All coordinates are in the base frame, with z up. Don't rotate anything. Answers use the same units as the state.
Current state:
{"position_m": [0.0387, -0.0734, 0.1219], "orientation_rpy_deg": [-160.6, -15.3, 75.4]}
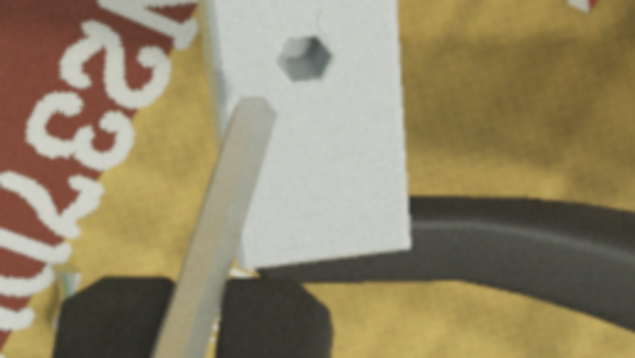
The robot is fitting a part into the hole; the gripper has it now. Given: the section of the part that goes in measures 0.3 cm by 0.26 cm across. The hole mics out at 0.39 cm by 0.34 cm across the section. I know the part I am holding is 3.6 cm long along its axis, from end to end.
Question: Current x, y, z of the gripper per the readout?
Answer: [0.0387, -0.0734, 0.1219]
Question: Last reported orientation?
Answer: [-160.6, -15.3, 75.4]
